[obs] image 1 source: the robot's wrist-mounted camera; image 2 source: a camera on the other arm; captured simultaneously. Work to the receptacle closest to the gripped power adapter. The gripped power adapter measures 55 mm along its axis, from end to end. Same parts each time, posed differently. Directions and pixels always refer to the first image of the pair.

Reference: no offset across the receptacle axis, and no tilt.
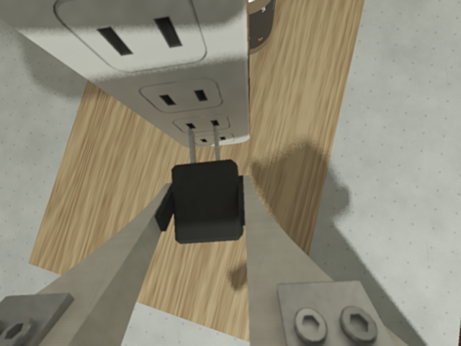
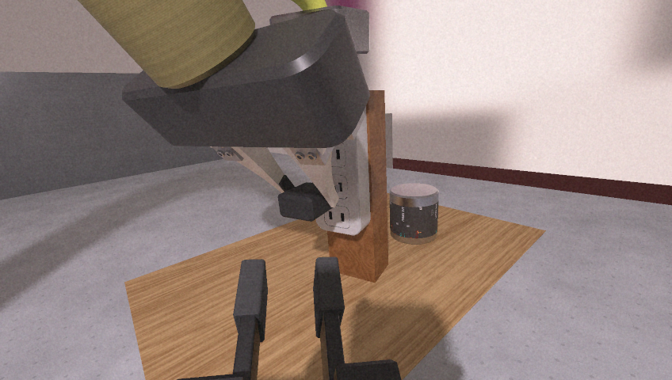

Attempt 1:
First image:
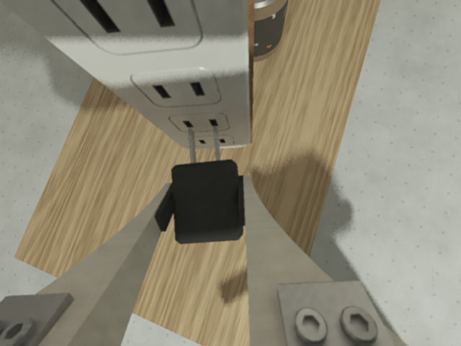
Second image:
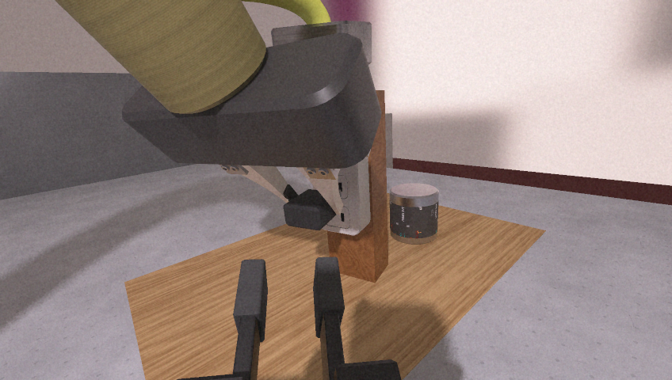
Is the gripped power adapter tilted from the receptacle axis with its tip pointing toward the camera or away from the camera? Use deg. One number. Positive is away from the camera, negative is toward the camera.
-2

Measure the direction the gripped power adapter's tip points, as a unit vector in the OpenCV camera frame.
[-0.09, -0.99, 0.11]

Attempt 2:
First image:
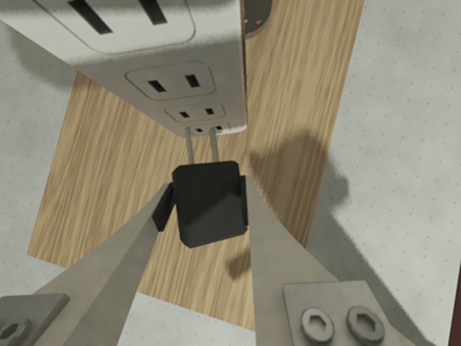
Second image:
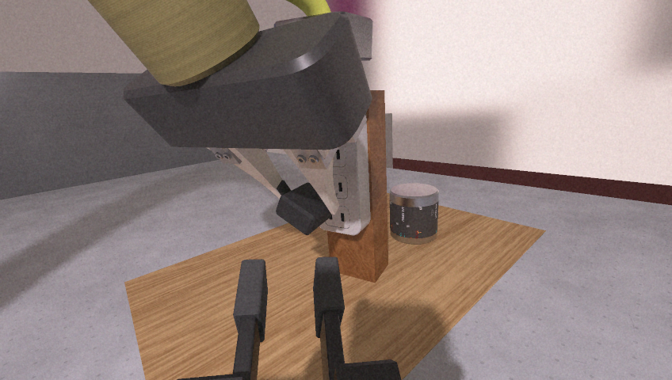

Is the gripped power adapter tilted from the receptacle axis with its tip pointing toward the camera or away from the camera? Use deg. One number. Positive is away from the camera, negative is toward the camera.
-1

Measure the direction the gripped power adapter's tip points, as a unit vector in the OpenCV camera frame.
[-0.14, -0.99, 0.05]

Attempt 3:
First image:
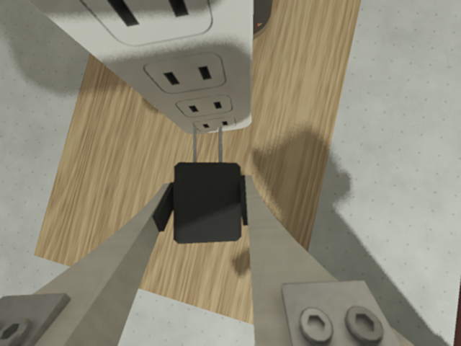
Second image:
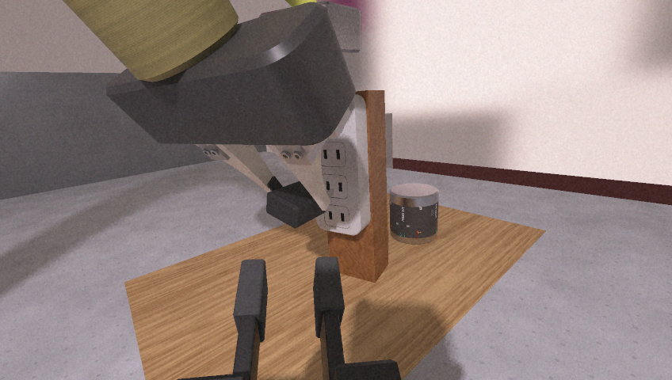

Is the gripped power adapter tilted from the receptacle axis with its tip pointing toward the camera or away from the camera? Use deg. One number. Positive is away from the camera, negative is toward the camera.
-1

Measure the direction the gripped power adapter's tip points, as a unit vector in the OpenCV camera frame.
[-0.01, -1.00, 0.08]
